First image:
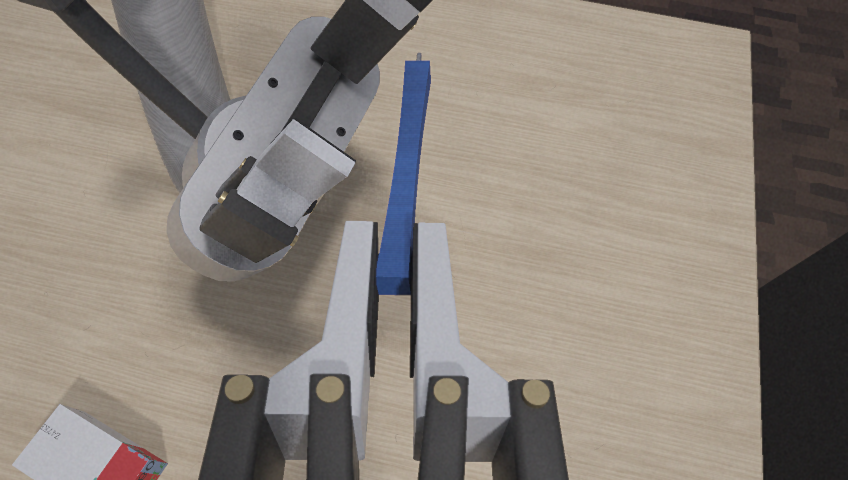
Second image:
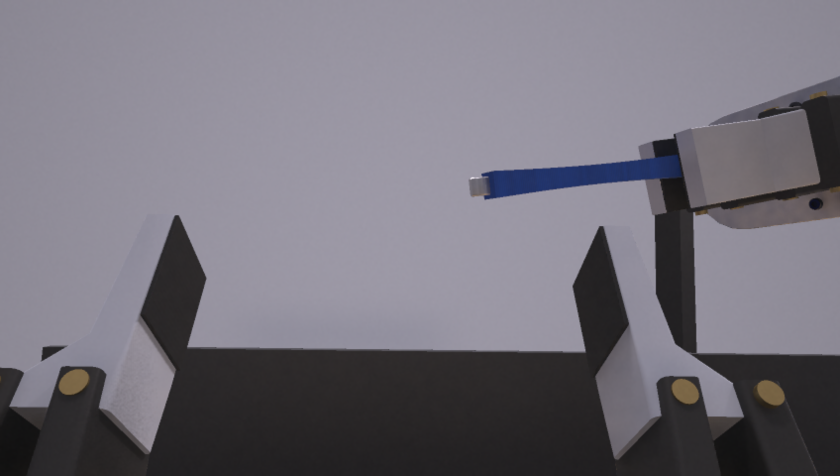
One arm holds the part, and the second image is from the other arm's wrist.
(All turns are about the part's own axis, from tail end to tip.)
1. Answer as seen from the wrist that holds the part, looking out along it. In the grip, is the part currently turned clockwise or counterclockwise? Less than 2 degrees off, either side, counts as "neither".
Counterclockwise
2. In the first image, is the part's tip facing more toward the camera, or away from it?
Away
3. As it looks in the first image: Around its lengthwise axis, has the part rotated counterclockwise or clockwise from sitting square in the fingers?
Counterclockwise
